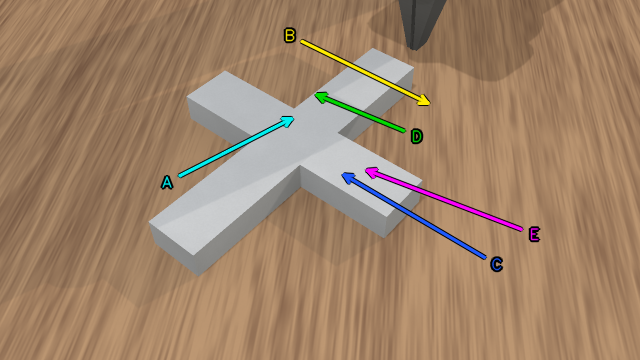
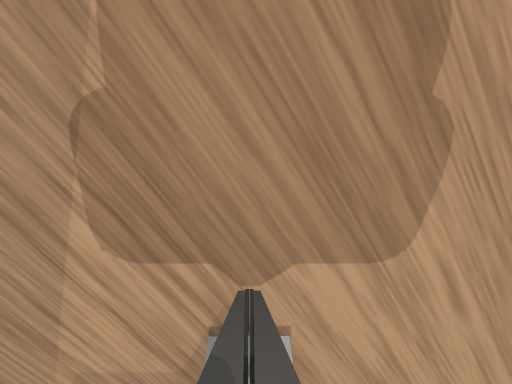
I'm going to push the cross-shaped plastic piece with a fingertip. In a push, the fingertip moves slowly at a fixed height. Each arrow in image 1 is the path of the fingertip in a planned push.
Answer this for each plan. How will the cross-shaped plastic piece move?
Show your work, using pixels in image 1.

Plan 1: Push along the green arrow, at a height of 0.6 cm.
Center of mass: [297, 146]
Path: [403, 130] to [317, 94]
Looking along the push, its line passes 4.1 cm right of the center of mass.
Pushing on the right turns it counterclockwise.
Answer: It slides, and turns counterclockwise by about 25° (seen from above).
